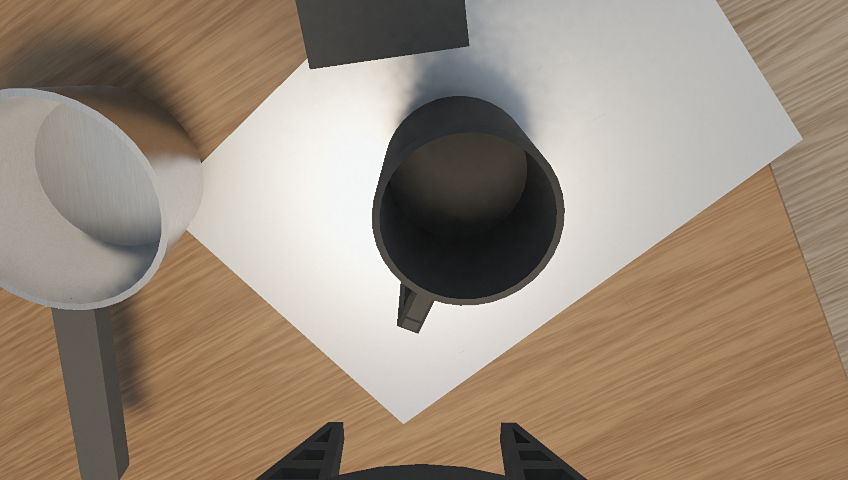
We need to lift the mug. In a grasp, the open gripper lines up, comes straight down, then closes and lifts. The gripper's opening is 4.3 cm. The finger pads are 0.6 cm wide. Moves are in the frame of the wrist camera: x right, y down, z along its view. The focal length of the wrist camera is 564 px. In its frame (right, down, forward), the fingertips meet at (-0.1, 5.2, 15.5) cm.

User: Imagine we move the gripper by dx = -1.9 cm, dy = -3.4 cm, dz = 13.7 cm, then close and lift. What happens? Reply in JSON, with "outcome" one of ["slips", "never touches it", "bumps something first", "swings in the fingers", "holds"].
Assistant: {"outcome": "bumps something first"}
